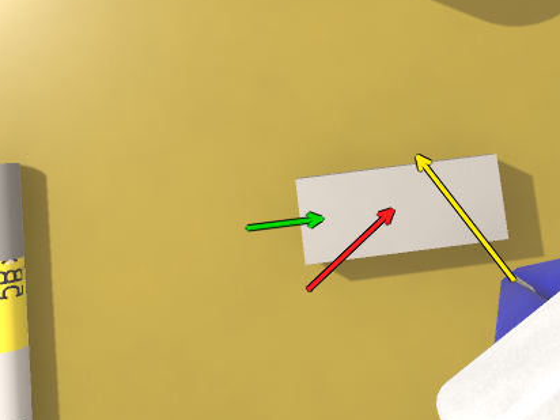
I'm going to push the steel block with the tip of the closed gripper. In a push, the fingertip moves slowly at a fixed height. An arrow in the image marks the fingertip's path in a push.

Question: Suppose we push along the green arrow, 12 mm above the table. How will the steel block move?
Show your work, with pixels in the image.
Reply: The push goes from [248, 227] to [320, 218].
In the image, it goes mostly right.
The center of mass is at [399, 207].
The push's line passes through the center of mass.
Pushing right, through the center of mass, slides it with almost no turn.
Answer: It slides along with almost no turn.
